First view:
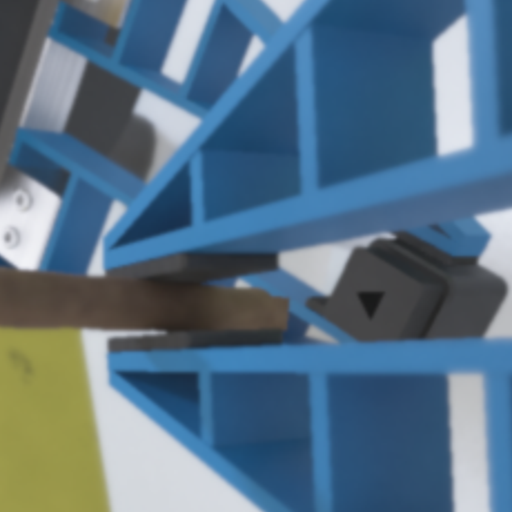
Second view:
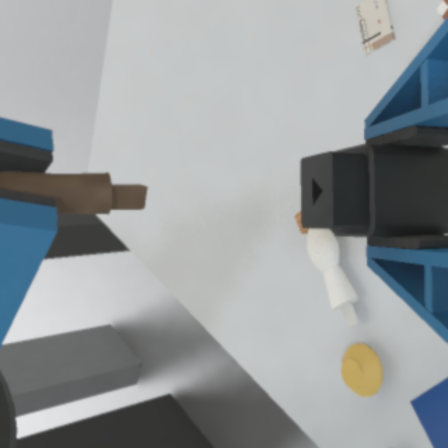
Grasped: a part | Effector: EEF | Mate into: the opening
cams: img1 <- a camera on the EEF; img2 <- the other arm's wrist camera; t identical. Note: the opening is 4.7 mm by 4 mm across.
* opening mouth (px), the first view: [370, 301]
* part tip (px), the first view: [281, 313]
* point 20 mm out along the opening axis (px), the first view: [285, 302]
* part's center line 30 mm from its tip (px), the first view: [83, 302]
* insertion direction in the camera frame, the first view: [0.69, -0.03, 0.72]
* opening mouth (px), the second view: [315, 191]
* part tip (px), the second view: [144, 193]
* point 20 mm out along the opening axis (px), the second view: [183, 190]
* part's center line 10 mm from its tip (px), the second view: [63, 193]
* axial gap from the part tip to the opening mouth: 25 mm
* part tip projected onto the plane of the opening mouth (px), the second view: [308, 194]
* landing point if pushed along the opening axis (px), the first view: [388, 310]

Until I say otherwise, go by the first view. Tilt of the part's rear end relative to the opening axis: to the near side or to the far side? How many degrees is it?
far side, 3 degrees

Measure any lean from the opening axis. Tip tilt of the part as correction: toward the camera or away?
As correction, the tip should be tilted 3° away from the camera.

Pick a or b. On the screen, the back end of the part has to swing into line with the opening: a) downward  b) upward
a

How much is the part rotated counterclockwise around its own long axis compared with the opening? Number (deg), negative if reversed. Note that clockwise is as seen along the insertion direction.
23

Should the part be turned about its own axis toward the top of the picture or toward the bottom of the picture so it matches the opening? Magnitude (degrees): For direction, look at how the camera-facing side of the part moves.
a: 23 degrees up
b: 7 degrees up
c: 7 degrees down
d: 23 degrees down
d

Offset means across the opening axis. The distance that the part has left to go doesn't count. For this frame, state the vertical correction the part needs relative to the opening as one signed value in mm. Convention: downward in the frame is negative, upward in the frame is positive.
+1 mm

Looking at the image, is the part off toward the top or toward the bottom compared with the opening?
It's off toward the bottom of the image.

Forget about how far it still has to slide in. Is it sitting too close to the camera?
Yes

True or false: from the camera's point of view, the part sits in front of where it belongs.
True
